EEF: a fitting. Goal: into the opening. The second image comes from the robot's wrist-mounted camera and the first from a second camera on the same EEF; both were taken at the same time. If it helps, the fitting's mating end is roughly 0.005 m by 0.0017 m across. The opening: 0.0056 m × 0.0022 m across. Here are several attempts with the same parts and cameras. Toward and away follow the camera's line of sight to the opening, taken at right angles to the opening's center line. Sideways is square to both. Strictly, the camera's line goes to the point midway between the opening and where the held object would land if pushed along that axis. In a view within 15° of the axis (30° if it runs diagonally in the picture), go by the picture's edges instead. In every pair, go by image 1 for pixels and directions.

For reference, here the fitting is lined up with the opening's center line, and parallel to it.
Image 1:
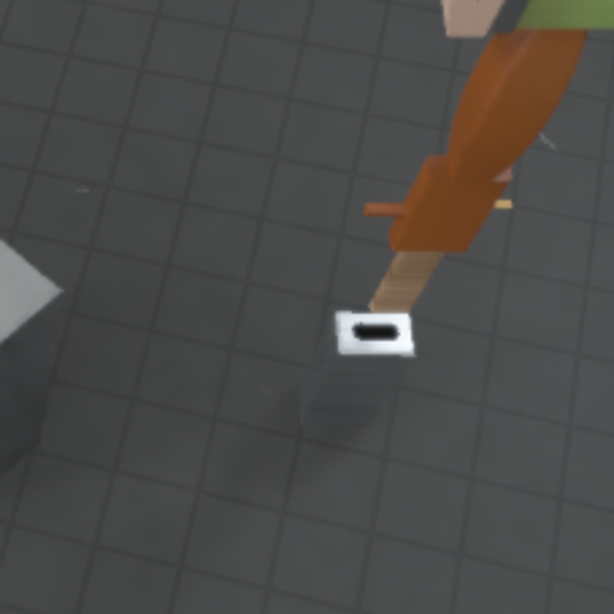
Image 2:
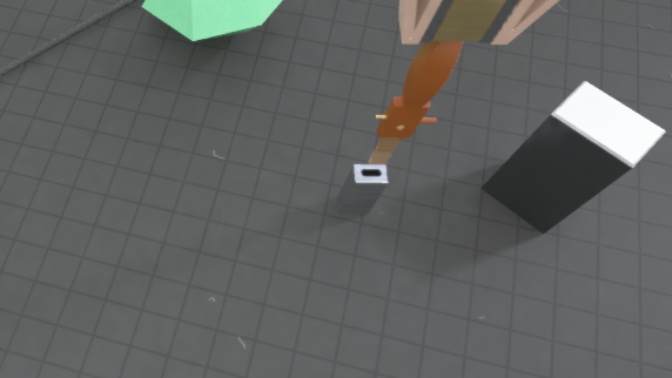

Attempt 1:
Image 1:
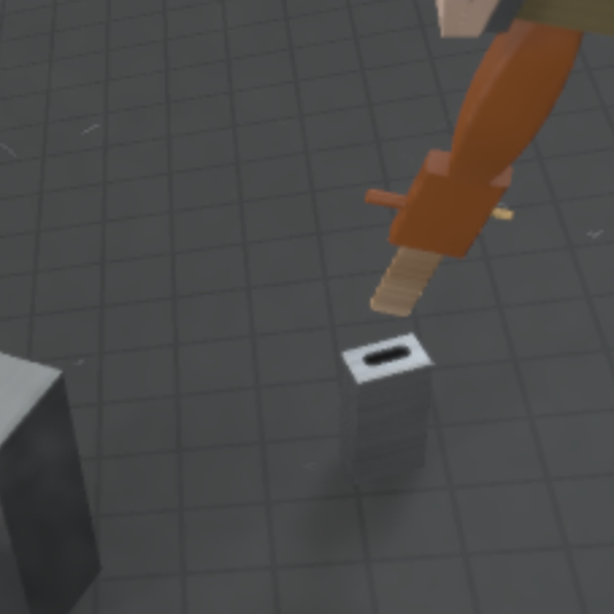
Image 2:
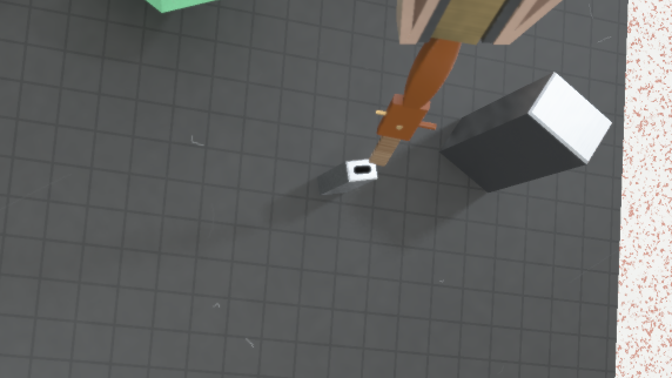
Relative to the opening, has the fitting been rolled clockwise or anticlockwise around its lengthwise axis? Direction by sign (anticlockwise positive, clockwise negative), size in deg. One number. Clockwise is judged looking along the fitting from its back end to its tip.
-25
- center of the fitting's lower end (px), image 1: (389, 308)

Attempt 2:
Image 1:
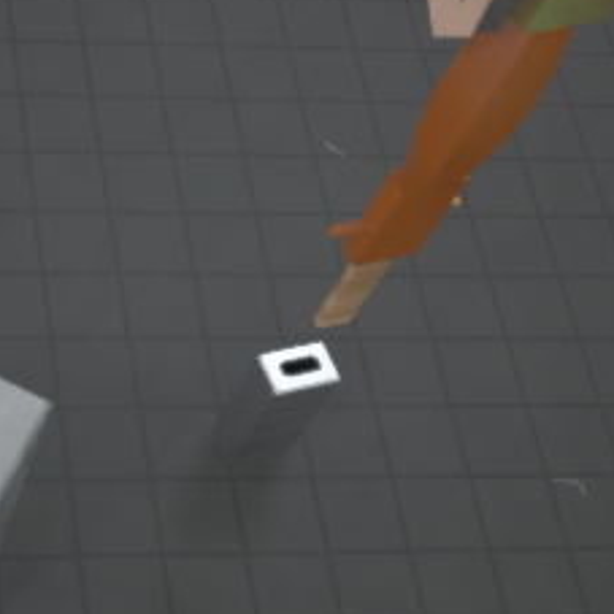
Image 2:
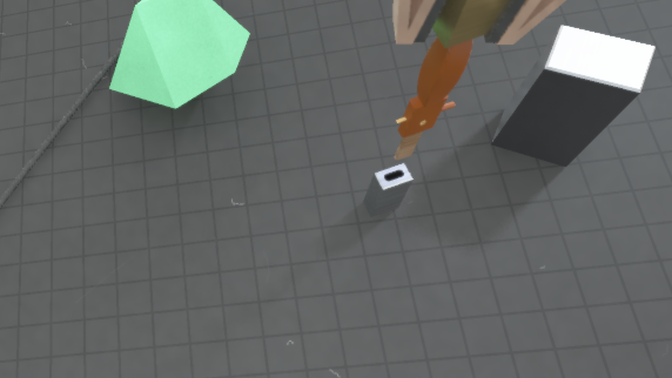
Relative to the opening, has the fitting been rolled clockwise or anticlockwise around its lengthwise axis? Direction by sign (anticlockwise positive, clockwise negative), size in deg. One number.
0
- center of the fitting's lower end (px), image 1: (331, 319)

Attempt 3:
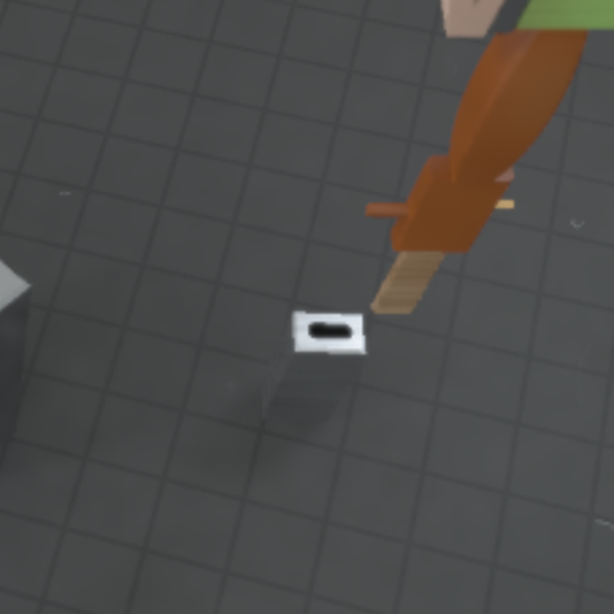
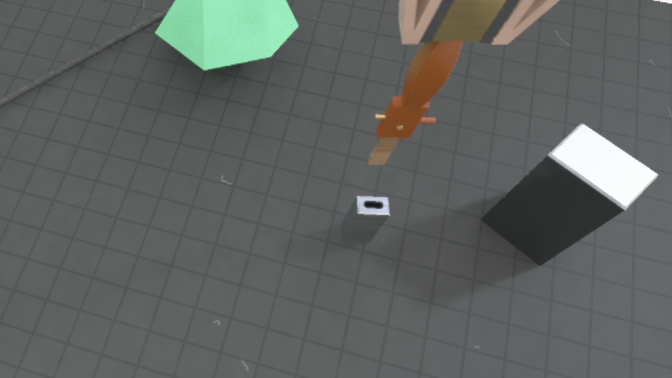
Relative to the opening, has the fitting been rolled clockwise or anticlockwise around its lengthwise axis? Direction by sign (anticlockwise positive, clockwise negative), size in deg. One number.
1
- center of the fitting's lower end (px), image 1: (391, 308)
